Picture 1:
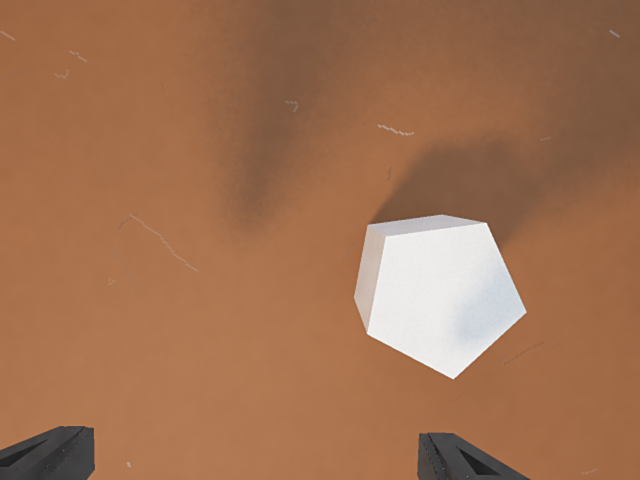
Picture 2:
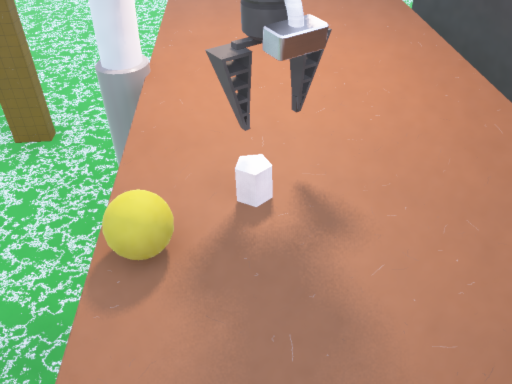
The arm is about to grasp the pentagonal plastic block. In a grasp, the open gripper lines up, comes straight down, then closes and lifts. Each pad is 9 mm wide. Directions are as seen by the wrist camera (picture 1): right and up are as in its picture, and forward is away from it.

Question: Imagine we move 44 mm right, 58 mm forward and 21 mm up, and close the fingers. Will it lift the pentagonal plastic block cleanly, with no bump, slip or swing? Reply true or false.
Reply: true
